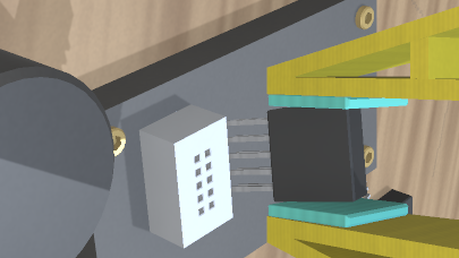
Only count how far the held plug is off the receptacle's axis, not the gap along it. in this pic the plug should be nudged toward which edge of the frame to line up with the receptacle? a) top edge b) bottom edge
b
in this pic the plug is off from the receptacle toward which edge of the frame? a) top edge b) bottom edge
a
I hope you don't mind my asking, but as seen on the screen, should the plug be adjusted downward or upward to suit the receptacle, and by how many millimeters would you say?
Downward, 5.8 mm
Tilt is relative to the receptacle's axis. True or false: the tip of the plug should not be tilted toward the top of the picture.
False
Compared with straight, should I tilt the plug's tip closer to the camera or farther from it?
Farther from the camera.
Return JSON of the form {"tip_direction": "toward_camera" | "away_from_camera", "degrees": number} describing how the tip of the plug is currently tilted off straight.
{"tip_direction": "toward_camera", "degrees": 10}
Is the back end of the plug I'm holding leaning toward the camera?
No.
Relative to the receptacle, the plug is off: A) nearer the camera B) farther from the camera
A
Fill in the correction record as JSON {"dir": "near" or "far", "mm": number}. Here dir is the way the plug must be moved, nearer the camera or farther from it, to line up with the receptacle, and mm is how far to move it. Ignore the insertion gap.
{"dir": "far", "mm": 9.2}
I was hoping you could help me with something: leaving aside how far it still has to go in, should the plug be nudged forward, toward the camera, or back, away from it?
back
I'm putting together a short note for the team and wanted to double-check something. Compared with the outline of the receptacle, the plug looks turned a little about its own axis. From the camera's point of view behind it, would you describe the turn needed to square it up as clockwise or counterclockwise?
Counterclockwise
